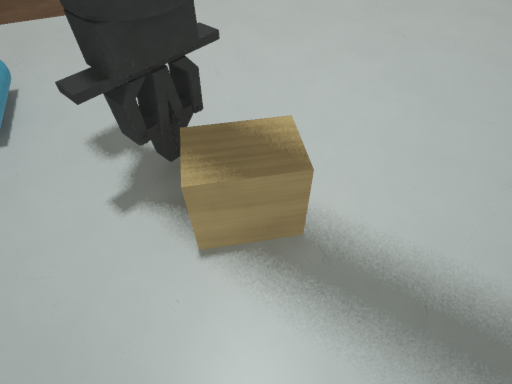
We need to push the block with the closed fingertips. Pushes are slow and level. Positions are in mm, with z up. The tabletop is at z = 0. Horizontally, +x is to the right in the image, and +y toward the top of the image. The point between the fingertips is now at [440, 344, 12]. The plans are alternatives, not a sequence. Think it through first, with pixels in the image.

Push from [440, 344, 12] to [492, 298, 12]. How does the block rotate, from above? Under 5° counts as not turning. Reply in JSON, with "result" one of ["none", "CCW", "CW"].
Center of mass: [244, 183]
Path: [172, 151] to [246, 201]
The line of the push goes through the center of mass.
The fingertip meets that side 39° from head-on, so it slides along it, and the force ends up right of the center of mass.
That turns it counterclockwise.
Answer: {"result": "CCW"}

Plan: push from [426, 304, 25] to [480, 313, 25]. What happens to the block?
Center of mass: [244, 183]
Path: [132, 179] to [225, 167]
Looking along the push, its line passes 17 mm left of the center of mass.
Pushing on the left turns it clockwise.
Answer: It slides, and turns clockwise by about 50° (seen from above).
